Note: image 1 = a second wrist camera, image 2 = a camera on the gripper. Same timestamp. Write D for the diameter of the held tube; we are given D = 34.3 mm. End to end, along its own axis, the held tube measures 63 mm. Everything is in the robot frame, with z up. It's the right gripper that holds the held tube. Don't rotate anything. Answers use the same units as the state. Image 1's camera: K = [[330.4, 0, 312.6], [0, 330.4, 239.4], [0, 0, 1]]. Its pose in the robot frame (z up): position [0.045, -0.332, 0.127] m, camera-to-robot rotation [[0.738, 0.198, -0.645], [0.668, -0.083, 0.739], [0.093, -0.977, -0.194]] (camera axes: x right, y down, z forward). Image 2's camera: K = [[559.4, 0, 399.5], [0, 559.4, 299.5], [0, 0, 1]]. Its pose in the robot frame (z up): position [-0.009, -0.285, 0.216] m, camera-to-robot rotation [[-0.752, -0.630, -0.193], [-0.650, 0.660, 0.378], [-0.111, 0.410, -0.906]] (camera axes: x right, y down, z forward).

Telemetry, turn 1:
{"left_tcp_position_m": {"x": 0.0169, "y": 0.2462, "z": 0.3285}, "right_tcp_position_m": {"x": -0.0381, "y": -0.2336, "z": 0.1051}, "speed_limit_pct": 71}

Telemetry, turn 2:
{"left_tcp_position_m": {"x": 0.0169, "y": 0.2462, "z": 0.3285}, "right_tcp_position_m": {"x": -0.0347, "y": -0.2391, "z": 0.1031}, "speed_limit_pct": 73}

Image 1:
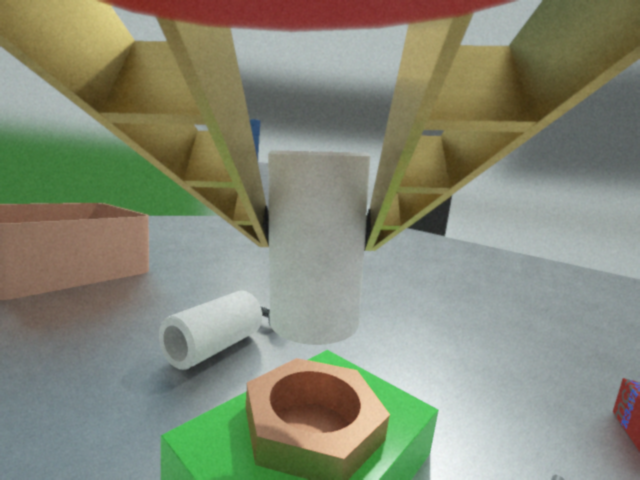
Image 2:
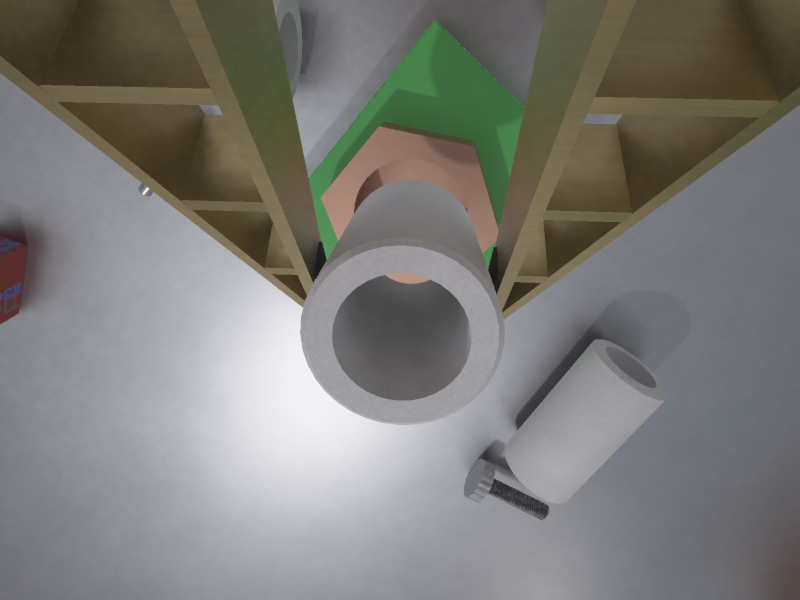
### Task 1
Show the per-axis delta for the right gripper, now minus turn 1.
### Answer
{"x": 0.0034, "y": -0.0055, "z": -0.0020}
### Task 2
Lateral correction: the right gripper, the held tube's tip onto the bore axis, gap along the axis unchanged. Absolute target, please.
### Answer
{"x": -0.0339, "y": -0.2346, "z": 0.1031}
